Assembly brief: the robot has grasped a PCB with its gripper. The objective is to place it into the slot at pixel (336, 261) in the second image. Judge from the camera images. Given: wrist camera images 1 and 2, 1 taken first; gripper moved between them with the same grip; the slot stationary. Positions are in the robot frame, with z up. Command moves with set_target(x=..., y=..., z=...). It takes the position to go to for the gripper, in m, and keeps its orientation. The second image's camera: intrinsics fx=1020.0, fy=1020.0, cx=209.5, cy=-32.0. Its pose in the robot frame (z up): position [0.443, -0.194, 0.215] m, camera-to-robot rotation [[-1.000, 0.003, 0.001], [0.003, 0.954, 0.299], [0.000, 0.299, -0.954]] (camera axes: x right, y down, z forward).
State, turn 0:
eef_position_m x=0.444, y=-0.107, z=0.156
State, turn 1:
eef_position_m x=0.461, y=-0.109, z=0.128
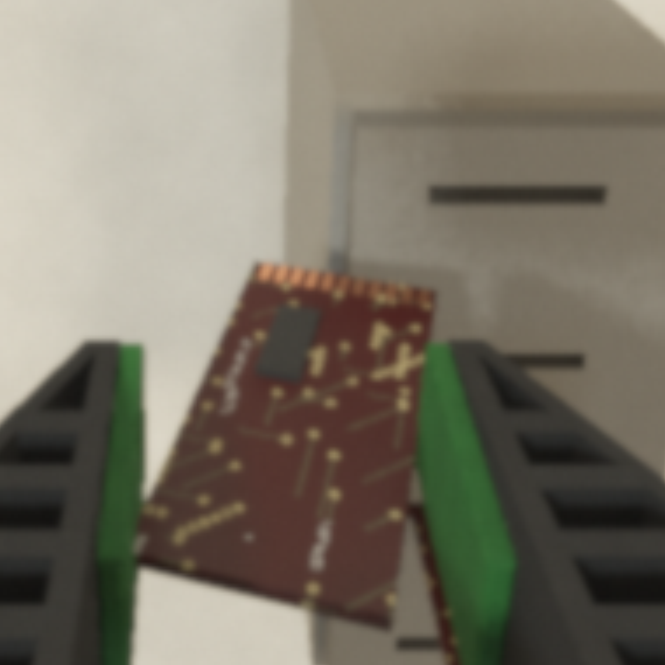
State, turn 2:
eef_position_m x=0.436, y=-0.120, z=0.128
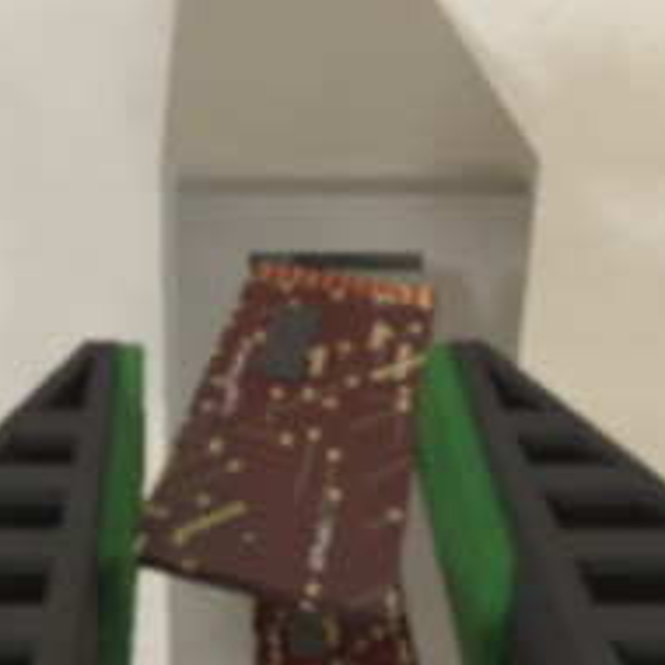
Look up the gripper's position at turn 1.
x=0.461, y=-0.109, z=0.128
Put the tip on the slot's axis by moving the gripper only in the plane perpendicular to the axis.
set_target(x=0.435, y=-0.114, z=0.128)
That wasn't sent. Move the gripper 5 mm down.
set_target(x=0.436, y=-0.120, z=0.123)
